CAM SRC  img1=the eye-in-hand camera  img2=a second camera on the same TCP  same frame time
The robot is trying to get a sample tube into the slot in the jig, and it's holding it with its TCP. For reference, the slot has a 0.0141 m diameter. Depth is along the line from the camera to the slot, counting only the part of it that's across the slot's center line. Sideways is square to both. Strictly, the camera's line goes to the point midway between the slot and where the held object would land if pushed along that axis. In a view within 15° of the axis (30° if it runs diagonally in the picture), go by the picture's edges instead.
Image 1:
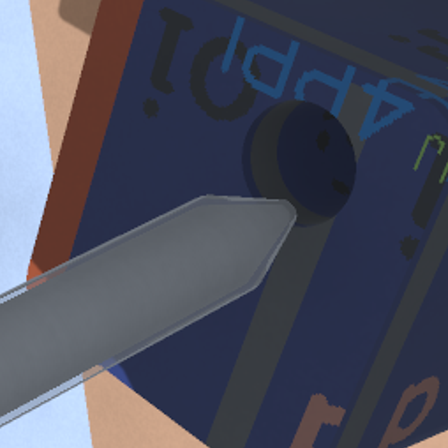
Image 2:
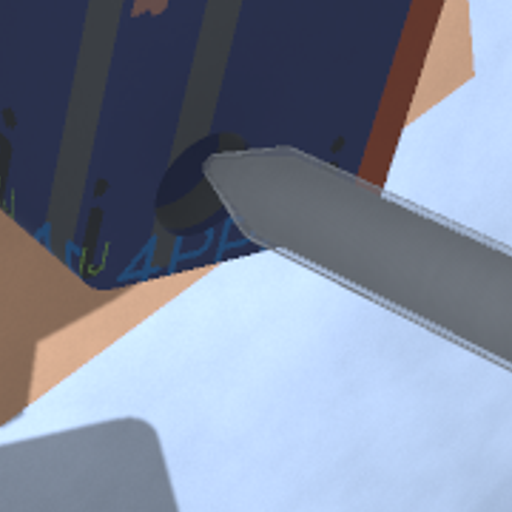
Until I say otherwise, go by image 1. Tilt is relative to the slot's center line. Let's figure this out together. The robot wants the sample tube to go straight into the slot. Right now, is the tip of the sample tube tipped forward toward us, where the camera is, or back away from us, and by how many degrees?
Forward toward us, 7 degrees.
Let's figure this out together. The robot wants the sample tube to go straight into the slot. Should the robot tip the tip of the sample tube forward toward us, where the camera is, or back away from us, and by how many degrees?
Back away from us, 7 degrees.
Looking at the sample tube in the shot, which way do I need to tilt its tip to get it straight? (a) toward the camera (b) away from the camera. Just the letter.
b
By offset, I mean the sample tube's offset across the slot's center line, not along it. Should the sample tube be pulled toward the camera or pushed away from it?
pulled
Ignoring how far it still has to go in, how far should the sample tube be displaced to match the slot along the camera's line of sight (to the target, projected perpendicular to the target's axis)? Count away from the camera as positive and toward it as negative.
-1.0 mm
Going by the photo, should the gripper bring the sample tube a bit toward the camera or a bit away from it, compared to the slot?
A bit toward the camera, 1.0 mm.
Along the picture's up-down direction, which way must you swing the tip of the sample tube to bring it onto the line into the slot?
Downward
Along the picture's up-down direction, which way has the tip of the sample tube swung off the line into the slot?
Upward
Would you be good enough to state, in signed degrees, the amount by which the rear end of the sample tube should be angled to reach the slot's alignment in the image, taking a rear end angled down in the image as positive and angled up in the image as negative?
-10°
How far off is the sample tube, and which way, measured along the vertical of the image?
4.8 mm toward the bottom
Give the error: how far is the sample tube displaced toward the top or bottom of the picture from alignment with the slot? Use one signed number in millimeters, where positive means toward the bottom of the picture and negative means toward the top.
+4.8 mm
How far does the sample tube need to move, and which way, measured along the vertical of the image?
4.8 mm toward the top
